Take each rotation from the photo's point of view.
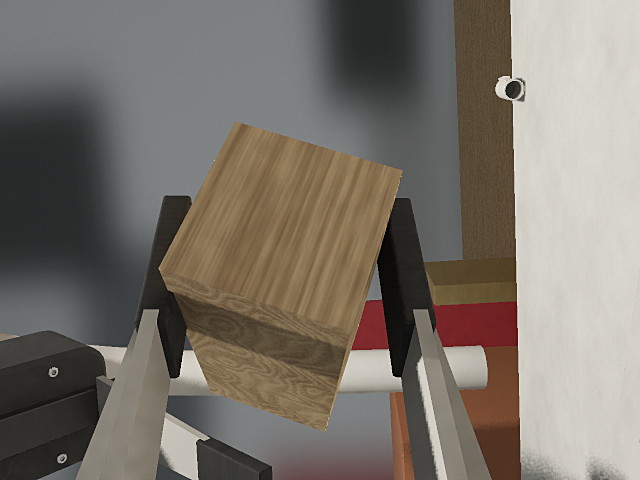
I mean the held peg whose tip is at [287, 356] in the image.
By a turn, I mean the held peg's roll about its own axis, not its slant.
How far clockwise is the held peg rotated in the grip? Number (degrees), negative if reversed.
19
